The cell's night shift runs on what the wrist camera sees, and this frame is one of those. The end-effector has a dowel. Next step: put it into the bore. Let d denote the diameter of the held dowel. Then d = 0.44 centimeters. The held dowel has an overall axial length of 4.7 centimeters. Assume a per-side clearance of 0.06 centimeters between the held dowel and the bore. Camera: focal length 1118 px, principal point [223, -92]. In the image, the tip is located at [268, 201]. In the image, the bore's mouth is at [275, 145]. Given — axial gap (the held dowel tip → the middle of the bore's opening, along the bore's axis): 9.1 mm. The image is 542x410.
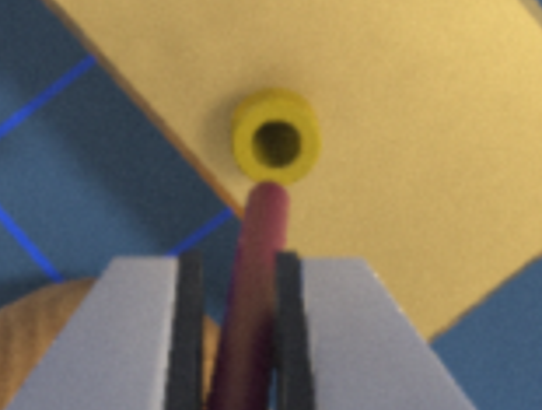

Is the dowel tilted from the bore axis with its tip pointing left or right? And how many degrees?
4° right

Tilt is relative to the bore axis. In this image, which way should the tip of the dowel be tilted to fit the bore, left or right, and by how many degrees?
Left, 4 degrees

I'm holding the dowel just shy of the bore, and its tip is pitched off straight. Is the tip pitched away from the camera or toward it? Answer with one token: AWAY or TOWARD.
AWAY

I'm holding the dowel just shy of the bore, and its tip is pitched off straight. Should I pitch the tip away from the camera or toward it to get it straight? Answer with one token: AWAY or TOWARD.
TOWARD

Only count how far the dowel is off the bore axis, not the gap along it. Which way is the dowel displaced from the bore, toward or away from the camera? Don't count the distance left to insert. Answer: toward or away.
away

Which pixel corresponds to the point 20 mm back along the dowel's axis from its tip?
[255, 288]

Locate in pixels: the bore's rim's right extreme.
[301, 143]

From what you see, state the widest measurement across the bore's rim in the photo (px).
51

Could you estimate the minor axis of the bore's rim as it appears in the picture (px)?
48

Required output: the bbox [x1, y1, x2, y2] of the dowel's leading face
[247, 180, 289, 222]

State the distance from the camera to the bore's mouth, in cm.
12.4 cm

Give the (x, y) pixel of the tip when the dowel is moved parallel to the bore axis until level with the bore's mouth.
[266, 165]

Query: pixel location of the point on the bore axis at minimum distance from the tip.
[279, 178]
